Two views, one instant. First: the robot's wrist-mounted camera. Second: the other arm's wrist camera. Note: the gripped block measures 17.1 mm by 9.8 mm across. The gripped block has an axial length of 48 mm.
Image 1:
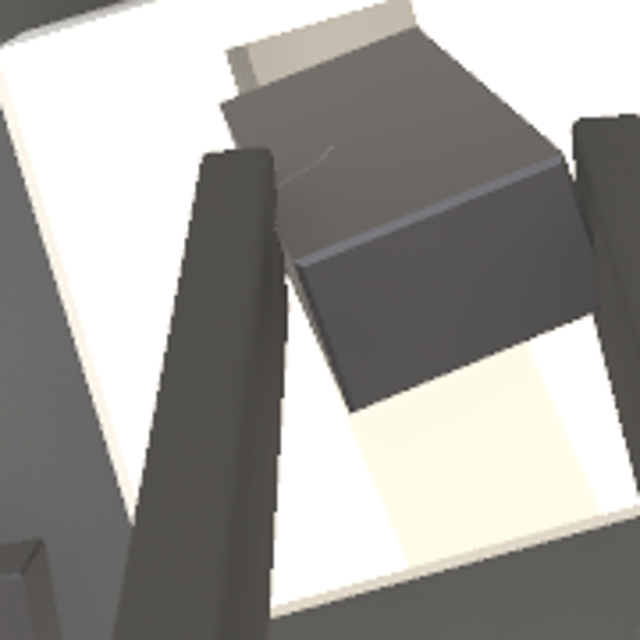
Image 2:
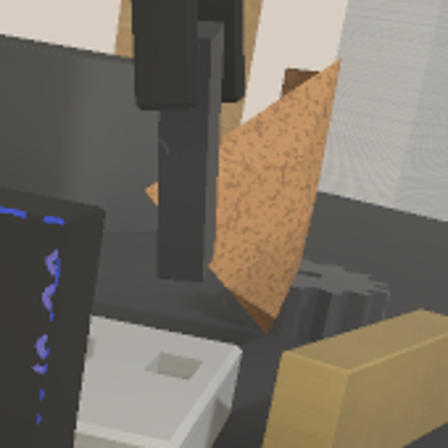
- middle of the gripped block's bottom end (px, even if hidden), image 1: (337, 118)
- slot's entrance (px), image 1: (333, 76)
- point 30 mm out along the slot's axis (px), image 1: (301, 134)
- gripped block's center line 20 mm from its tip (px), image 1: (378, 175)
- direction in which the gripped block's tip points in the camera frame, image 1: [-0.14, -0.06, 0.99]
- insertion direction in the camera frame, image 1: [0.08, -0.02, 1.00]
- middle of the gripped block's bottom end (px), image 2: (186, 266)
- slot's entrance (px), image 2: (174, 365)
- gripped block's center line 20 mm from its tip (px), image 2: (189, 173)
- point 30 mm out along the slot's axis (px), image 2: (197, 232)
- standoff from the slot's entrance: 22.8 mm
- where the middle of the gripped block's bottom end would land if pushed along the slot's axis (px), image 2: (169, 367)
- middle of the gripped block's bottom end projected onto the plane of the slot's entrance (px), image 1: (357, 76)

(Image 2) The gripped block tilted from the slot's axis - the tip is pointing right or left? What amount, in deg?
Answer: 7.6° right

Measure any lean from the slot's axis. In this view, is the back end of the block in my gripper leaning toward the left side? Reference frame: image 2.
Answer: Yes

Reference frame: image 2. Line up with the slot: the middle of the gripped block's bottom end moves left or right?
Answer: right

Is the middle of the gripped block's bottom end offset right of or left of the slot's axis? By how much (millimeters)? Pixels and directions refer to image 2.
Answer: 1.0 mm left

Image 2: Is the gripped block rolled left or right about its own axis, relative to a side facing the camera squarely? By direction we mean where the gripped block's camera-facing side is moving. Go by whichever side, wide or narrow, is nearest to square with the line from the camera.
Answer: left

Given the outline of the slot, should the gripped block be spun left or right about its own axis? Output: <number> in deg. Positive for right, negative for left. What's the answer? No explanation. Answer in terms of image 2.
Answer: -2.8

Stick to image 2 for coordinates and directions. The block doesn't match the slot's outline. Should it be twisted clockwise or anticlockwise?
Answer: clockwise

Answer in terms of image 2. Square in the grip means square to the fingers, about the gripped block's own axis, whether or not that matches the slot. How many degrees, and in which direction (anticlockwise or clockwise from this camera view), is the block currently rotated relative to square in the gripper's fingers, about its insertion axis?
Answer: 14.5°, anticlockwise

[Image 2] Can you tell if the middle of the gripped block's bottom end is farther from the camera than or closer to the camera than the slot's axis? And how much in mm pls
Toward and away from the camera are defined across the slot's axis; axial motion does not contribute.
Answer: 2.0 mm closer

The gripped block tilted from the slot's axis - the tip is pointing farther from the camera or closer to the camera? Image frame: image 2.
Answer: farther

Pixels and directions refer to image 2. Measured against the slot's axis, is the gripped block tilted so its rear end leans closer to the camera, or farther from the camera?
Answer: closer

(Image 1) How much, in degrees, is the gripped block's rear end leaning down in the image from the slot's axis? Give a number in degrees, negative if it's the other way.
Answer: +2.0
